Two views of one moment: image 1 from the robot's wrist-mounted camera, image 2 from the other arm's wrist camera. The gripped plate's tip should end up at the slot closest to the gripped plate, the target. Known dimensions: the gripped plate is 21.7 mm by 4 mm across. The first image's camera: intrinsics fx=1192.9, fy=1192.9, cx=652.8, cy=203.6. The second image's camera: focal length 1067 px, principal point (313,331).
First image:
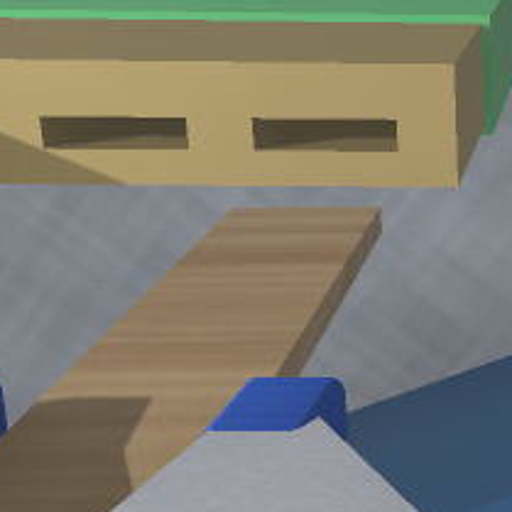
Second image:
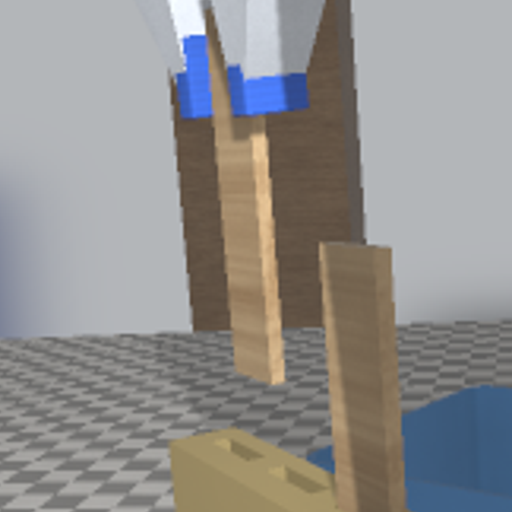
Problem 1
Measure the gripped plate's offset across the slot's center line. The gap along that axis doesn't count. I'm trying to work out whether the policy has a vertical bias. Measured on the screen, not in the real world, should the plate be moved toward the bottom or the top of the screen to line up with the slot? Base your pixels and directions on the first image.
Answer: Top
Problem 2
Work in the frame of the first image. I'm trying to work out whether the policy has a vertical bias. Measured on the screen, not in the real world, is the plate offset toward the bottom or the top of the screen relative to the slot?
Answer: Bottom
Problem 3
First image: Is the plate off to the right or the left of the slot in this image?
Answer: The right
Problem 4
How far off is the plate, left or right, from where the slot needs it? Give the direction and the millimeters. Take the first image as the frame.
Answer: 1 mm right
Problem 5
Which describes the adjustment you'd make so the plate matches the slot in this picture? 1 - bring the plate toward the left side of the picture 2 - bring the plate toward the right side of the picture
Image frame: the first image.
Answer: 1
